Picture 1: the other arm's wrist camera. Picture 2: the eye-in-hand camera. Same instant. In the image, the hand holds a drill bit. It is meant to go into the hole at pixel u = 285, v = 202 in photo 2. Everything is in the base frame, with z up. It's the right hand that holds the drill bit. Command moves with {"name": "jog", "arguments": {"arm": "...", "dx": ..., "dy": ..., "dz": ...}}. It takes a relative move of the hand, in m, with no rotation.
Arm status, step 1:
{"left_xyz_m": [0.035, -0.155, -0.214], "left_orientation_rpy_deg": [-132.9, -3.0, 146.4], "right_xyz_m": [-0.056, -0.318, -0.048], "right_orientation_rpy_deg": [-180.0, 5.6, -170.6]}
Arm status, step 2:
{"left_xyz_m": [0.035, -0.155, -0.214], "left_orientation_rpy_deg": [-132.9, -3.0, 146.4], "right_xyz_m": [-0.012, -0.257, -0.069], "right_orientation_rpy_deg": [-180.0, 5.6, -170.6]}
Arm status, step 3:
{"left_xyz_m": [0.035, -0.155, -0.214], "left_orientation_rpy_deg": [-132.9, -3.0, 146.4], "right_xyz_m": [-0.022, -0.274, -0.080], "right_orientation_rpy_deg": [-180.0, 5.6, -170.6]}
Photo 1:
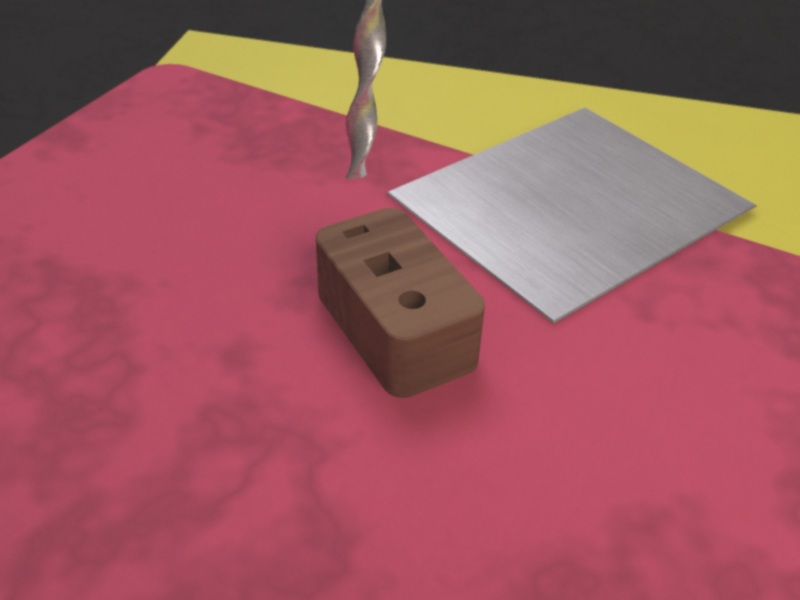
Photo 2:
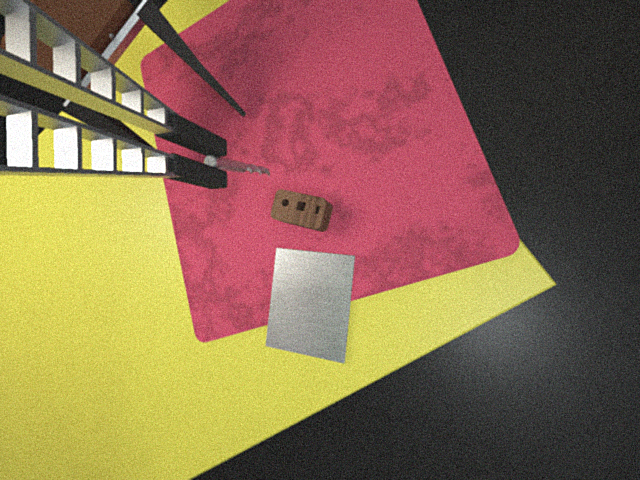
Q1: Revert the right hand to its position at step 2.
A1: {"name": "jog", "arguments": {"arm": "right", "dx": 0.010, "dy": 0.017, "dz": 0.011}}
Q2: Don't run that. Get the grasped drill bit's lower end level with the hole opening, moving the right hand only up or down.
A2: {"name": "jog", "arguments": {"arm": "right", "dx": 0.000, "dy": 0.000, "dz": -0.045}}
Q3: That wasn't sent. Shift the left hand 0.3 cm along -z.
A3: {"name": "jog", "arguments": {"arm": "left", "dx": 0.000, "dy": 0.000, "dz": -0.003}}
